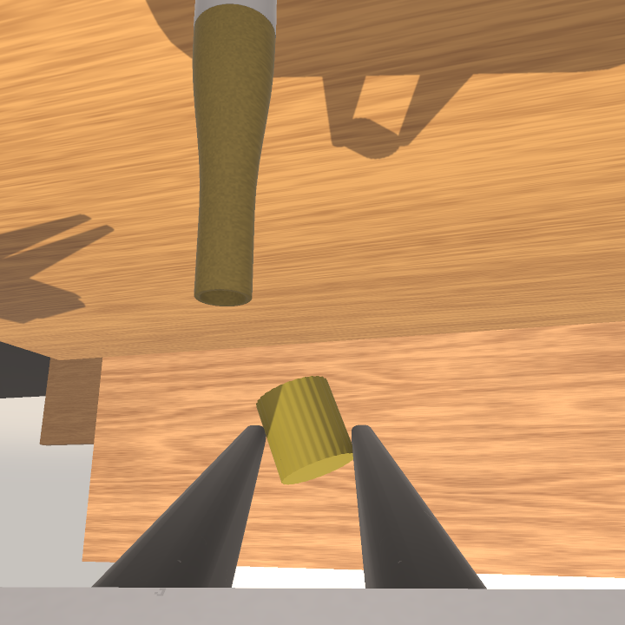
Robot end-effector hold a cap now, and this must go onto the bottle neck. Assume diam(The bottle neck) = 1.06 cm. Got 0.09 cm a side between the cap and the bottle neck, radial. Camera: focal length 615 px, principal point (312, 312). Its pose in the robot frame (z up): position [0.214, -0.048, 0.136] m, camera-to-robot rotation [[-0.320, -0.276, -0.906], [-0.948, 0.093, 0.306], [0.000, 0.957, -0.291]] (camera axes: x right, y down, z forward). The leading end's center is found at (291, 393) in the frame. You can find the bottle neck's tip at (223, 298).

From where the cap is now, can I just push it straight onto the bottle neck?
No. Tilt the cap's rear end 19° left and 11° away from the camera, pivoting on its leading end. Move the cap 14.2 mm left and 26.8 mm towards the camera. Then guide it straight on.

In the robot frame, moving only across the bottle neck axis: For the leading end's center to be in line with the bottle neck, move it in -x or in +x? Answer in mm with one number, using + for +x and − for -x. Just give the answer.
30.2

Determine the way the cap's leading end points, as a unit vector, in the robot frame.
[-0.03, 0.37, -0.93]

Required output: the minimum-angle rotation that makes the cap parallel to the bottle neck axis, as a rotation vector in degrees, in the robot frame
[-22, -2, 0]

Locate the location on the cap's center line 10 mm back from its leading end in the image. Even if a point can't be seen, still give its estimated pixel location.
(307, 435)

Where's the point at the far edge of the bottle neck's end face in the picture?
(224, 306)

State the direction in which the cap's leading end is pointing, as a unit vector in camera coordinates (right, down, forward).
[-0.34, -0.85, 0.41]

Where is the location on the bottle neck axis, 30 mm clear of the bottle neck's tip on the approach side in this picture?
(215, 467)

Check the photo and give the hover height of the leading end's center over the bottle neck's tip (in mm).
12.9

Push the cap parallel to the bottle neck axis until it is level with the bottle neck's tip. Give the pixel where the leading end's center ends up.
(292, 336)
